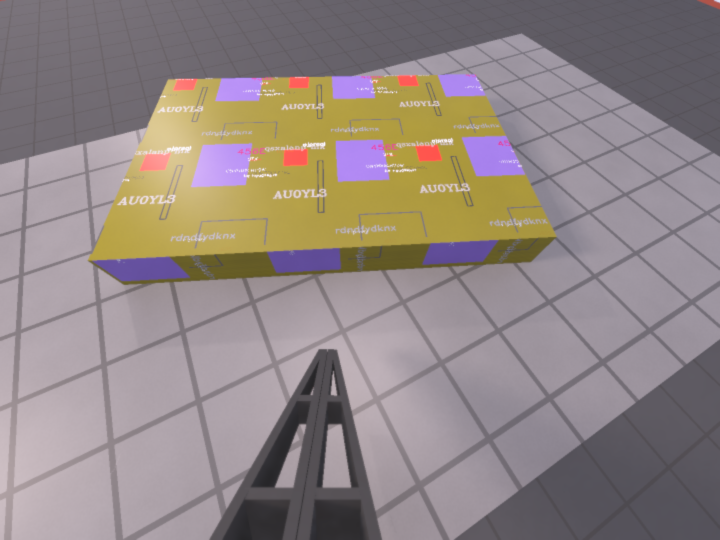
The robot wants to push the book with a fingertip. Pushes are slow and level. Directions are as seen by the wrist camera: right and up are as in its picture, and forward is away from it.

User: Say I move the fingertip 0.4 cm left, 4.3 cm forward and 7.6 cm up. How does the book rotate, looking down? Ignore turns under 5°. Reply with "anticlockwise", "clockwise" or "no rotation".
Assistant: no rotation

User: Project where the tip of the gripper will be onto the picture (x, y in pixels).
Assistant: (329, 192)

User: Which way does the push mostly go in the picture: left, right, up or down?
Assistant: up

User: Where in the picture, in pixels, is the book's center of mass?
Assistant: (330, 161)

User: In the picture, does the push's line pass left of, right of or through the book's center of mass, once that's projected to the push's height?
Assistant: Through it
